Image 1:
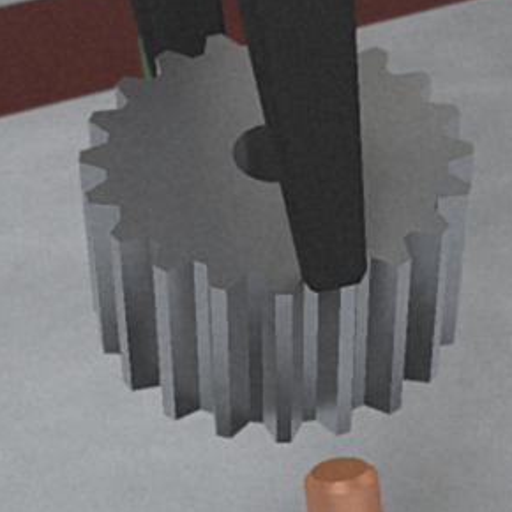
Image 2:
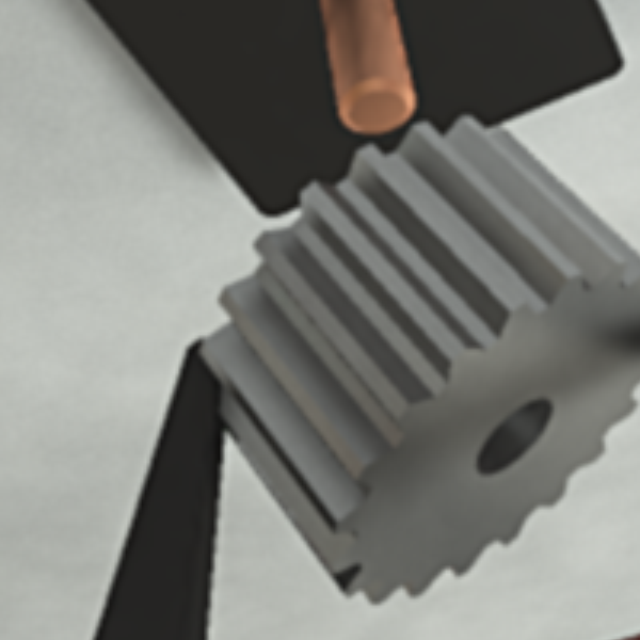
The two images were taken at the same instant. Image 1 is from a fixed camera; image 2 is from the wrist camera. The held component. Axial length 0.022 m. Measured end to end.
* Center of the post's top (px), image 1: (339, 469)
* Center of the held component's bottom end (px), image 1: (277, 302)
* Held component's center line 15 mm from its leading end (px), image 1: (277, 201)
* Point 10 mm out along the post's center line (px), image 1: (328, 386)
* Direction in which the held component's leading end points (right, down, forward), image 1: [-0.02, 0.68, 0.73]
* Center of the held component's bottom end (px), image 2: (376, 280)
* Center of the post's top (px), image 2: (378, 112)
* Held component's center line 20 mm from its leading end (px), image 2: (503, 423)
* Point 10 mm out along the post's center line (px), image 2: (391, 179)
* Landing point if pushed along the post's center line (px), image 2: (351, 138)
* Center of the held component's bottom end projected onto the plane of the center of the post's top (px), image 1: (300, 466)
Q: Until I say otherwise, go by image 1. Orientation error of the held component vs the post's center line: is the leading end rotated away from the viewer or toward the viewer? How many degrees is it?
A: Away, 27°
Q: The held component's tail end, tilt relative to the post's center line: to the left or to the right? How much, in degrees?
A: Right, 6°
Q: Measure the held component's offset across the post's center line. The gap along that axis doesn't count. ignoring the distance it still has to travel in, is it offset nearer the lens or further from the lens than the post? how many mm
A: further from the lens, 2.1 mm
